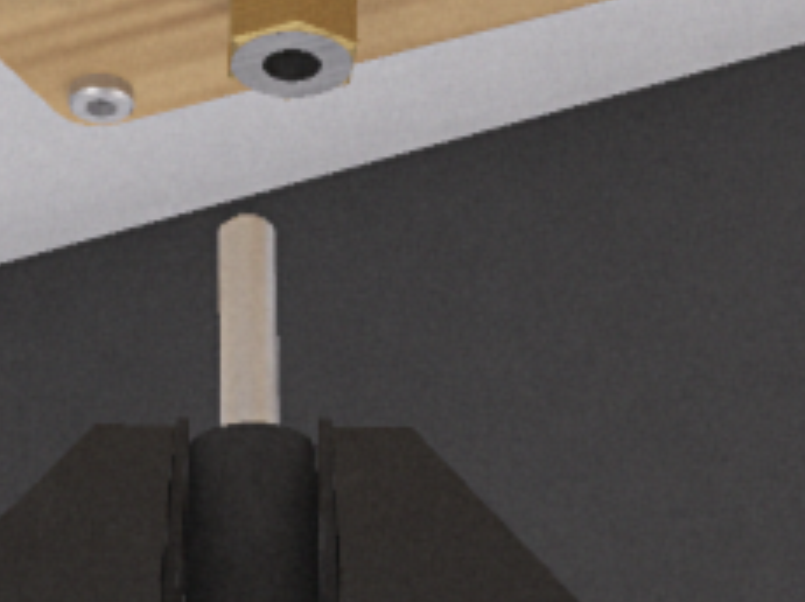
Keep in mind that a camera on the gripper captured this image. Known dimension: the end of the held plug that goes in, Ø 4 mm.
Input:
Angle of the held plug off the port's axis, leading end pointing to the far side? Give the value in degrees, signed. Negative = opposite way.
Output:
+4
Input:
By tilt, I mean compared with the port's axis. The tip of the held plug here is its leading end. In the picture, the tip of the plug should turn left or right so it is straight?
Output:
right
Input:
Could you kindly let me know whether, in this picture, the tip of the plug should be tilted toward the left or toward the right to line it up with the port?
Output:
The tip should be tilted toward the right.
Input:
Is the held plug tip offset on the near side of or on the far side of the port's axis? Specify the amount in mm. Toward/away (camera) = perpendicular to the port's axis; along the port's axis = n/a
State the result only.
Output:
3.6 mm to the far side
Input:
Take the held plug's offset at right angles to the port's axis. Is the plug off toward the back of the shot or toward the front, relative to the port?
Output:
Toward the back
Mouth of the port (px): [292, 65]
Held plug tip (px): [246, 225]
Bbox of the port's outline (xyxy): [262, 48, 321, 81]
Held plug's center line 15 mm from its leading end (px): [250, 412]
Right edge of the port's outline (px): [321, 65]
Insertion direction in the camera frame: [0.01, -0.83, 0.56]
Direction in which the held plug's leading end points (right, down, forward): [-0.02, -0.79, 0.62]
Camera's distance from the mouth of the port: 15.9 cm
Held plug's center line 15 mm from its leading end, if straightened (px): [243, 419]
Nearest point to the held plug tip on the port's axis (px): [291, 201]
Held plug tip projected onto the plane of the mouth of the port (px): [248, 90]
